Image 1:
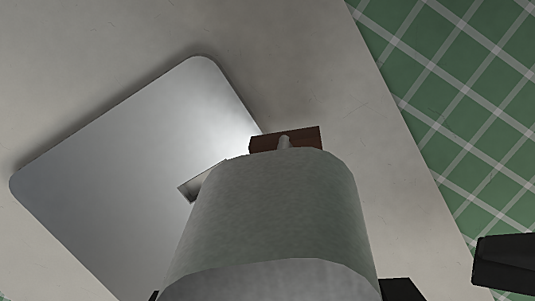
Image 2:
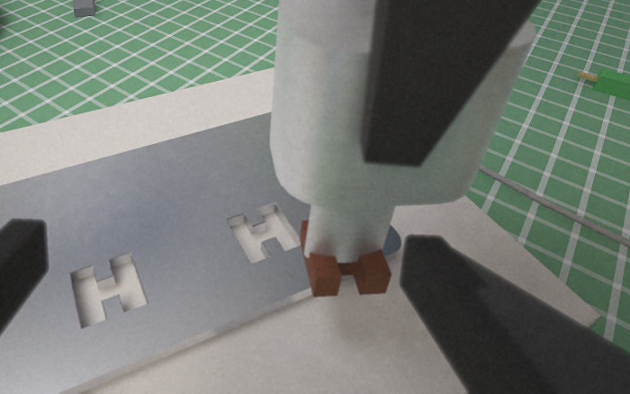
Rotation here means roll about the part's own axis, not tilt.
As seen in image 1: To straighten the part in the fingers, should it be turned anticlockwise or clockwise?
Clockwise
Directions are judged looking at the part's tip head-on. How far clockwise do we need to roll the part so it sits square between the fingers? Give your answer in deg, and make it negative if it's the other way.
-8.3
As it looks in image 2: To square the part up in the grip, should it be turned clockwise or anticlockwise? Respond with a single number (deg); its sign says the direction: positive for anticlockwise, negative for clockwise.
-8.3
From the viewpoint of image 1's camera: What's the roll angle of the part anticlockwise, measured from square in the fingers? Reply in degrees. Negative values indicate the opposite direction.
8.3
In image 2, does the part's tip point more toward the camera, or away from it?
Away
